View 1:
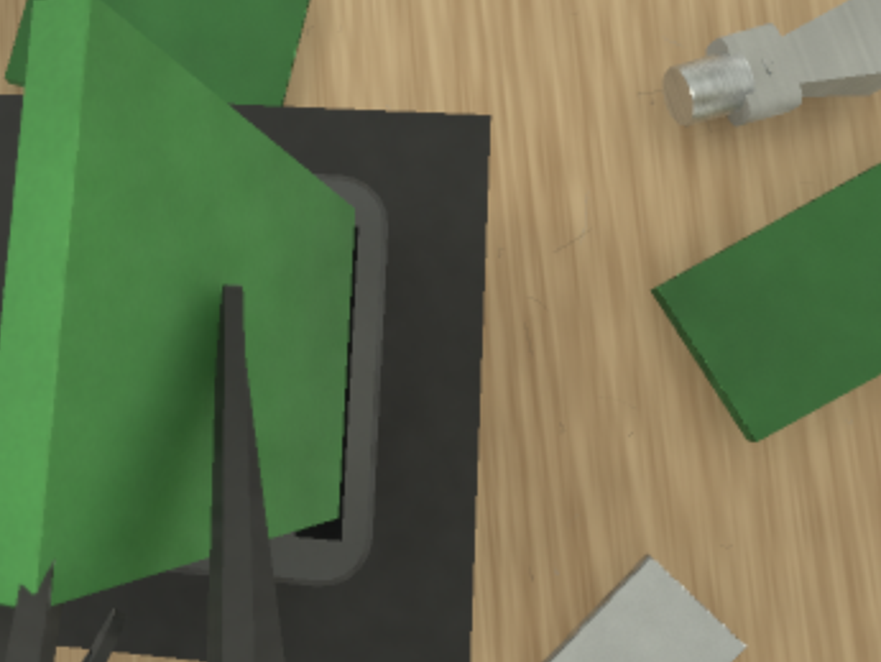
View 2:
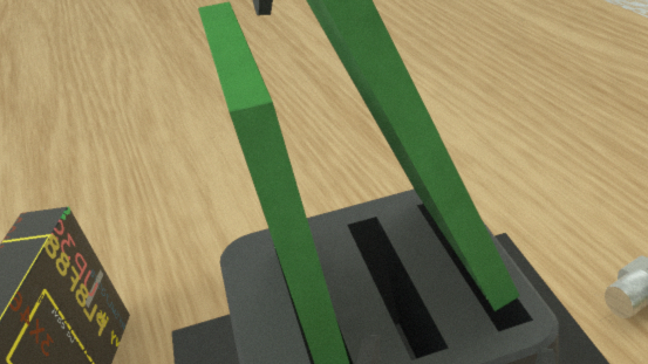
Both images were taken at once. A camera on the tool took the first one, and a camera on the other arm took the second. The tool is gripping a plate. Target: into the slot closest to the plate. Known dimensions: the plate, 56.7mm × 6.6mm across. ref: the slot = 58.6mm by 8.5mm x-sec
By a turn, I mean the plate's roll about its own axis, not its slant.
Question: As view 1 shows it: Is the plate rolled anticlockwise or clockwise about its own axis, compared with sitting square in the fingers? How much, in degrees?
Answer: 0°
